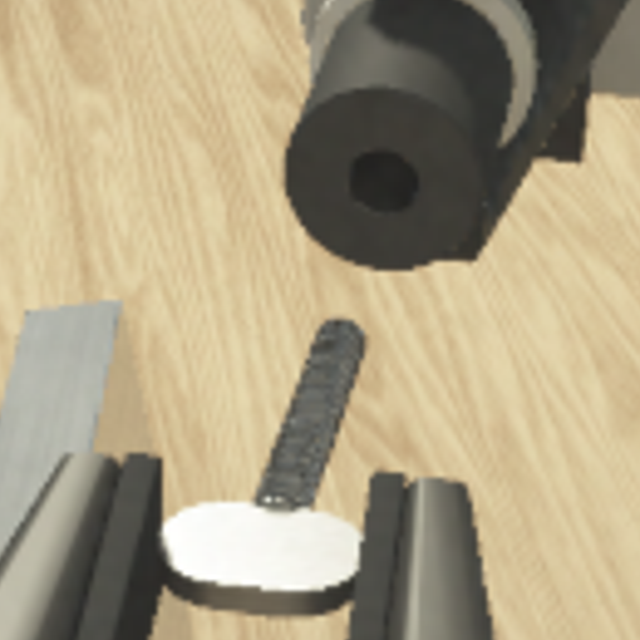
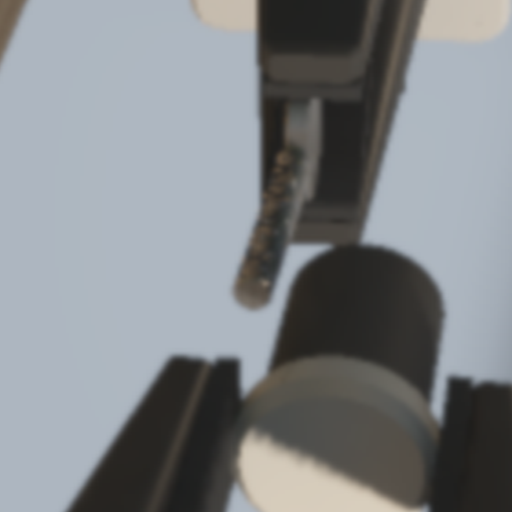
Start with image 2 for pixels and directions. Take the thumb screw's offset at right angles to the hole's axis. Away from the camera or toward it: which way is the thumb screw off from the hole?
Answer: away
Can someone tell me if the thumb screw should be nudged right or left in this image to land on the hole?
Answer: It should be nudged right.
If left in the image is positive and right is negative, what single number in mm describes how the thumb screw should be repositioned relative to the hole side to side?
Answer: -10.7 mm
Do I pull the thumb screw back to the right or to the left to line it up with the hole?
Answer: right
